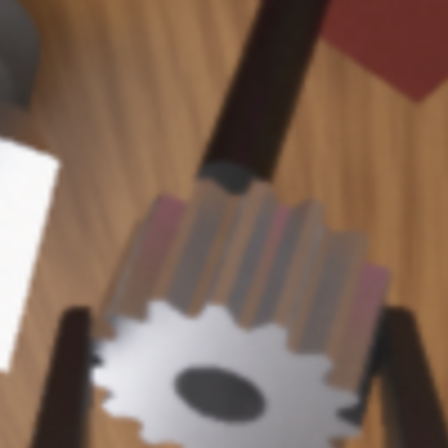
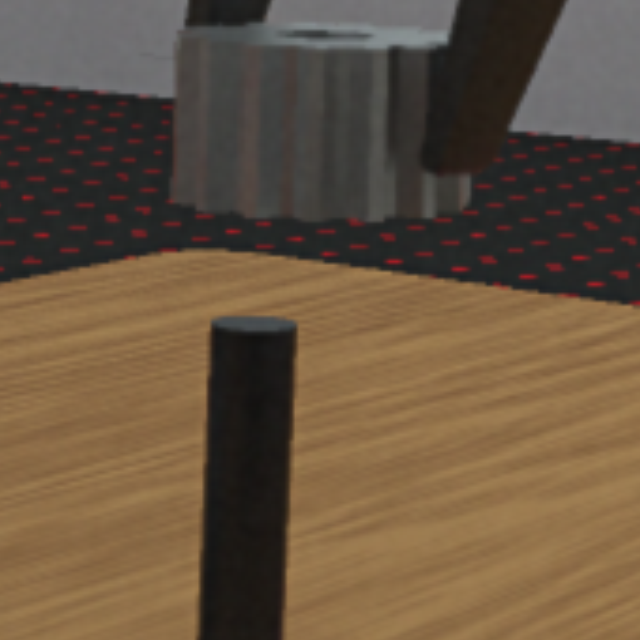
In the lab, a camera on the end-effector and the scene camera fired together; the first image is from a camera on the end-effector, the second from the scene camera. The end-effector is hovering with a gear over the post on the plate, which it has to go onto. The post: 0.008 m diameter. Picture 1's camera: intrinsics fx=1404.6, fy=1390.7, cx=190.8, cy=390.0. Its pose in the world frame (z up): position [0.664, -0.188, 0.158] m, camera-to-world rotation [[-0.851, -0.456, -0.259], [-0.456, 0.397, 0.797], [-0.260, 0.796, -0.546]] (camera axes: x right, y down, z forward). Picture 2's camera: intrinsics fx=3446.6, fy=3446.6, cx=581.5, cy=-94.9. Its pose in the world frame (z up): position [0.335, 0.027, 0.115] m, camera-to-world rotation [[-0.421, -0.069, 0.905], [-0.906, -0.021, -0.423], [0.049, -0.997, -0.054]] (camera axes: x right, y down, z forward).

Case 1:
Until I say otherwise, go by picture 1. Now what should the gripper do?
Shift the gear 5.7 mm left and 2.6 mm farther from the camera. Then push it straight on.
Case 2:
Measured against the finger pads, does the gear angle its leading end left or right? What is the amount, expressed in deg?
Right, 16°
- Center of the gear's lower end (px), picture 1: (260, 275)
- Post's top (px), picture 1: (230, 189)
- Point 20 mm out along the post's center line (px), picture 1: (180, 334)
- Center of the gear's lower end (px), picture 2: (320, 201)
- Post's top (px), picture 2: (254, 323)
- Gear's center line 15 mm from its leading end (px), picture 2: (325, 36)
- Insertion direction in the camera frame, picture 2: [-0.05, 1.00, 0.05]
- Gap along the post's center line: 11.9 mm
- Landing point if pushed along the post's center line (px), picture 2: (314, 330)
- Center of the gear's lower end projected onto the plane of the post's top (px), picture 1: (286, 190)
